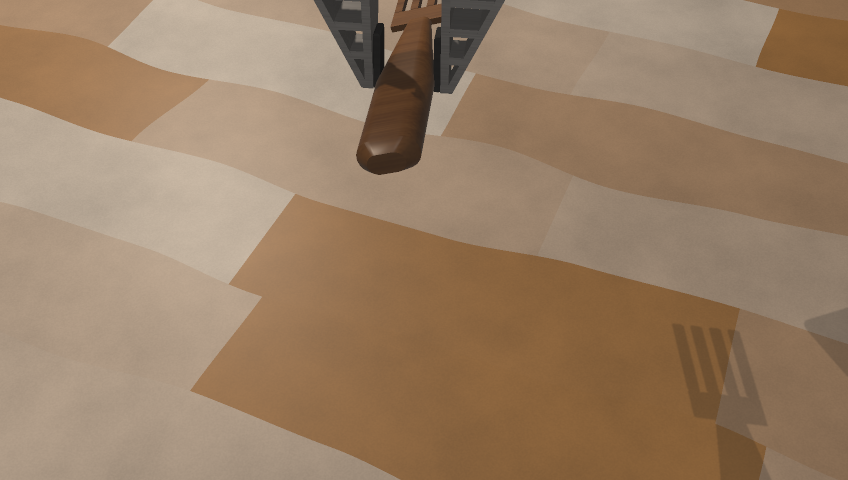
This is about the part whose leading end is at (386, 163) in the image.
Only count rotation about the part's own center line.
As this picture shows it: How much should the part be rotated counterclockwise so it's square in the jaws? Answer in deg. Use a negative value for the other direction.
-16
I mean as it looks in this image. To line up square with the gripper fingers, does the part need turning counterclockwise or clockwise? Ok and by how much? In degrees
16° clockwise
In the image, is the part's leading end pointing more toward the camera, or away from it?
Toward
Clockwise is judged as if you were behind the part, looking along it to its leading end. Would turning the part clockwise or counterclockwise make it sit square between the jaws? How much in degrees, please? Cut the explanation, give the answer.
16° counterclockwise
